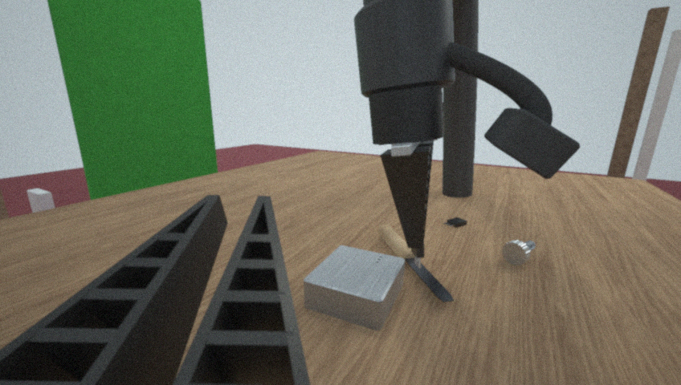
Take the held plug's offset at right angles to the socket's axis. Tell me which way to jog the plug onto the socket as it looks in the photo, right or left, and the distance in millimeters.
Left, 32 millimeters
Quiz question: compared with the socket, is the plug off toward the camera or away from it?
Toward it
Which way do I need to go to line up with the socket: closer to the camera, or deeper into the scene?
Deeper into the scene.
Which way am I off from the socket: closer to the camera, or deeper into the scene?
Closer to the camera.
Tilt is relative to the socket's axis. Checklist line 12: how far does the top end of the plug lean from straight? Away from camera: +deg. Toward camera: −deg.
7.4°
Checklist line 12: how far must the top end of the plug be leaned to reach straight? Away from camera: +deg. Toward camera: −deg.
-7.4°
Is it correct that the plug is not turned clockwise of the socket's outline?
Yes
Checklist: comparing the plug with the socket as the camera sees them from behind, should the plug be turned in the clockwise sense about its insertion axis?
Yes
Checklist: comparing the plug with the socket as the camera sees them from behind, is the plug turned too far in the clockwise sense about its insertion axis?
No
